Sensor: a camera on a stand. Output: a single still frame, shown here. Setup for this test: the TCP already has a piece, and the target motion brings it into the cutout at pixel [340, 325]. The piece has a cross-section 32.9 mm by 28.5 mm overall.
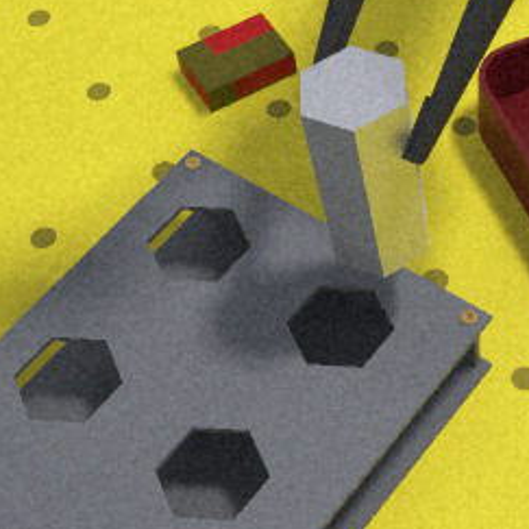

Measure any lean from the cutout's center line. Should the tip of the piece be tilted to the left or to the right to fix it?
The tip should be tilted to the left.
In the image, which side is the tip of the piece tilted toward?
Right
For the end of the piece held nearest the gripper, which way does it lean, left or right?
left
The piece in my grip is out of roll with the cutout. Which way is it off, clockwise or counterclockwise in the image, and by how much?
Clockwise, by 21°.
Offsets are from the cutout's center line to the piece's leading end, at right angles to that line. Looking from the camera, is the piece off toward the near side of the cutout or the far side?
Far side
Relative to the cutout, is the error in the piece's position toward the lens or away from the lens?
Away from the lens
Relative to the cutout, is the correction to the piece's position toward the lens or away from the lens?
Toward the lens
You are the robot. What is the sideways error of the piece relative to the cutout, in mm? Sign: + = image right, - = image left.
+16 mm
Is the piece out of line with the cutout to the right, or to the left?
right
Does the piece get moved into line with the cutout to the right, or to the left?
left
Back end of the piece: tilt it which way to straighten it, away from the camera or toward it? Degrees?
Toward the camera, 3°
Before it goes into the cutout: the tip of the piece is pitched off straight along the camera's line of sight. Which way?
Toward the lens
